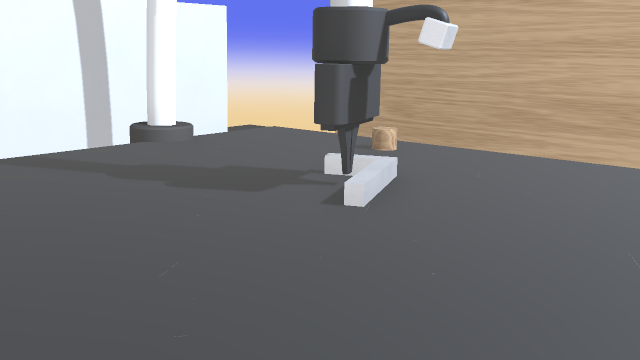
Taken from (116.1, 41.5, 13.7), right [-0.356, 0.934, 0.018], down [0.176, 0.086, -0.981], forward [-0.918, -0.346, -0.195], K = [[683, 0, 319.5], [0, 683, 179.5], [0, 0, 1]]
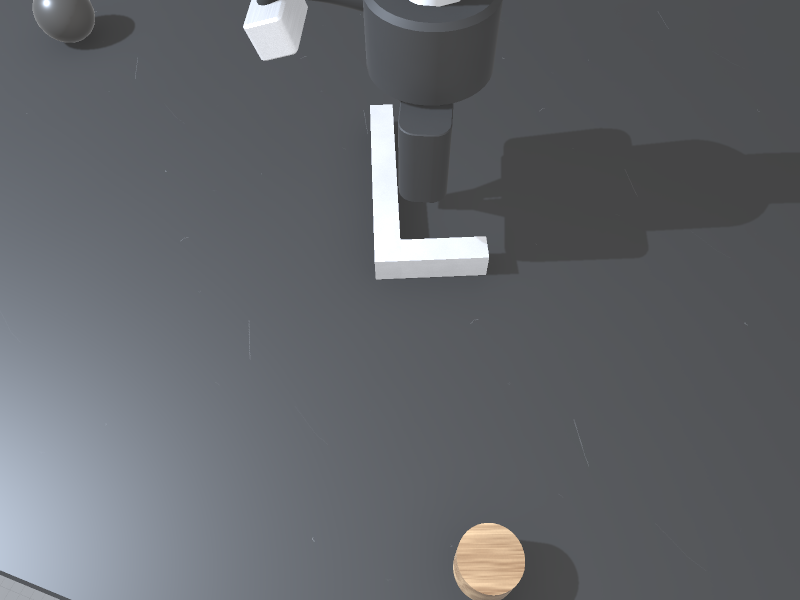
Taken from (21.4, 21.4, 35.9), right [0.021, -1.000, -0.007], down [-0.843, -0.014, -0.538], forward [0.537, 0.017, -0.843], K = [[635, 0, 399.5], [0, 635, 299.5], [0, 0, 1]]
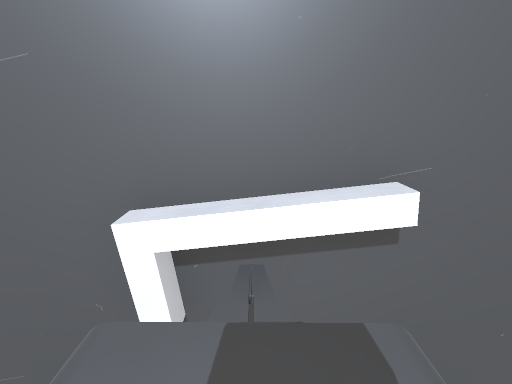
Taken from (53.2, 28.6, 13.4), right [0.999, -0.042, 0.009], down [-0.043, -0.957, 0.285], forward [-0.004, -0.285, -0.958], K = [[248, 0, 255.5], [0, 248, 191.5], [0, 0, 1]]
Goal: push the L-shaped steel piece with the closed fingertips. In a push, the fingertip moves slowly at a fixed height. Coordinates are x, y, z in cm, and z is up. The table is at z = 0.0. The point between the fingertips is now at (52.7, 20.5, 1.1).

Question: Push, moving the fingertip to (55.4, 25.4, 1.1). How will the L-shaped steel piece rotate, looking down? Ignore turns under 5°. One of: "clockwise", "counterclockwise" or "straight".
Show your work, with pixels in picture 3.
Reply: The push goes from (251, 267) to (299, 182).
In picture 3, it goes mostly up.
The center of mass is at (232, 238).
The push's line passes right of the center of mass.
Pushing up, right of the center of mass, turns it counterclockwise.
Answer: counterclockwise
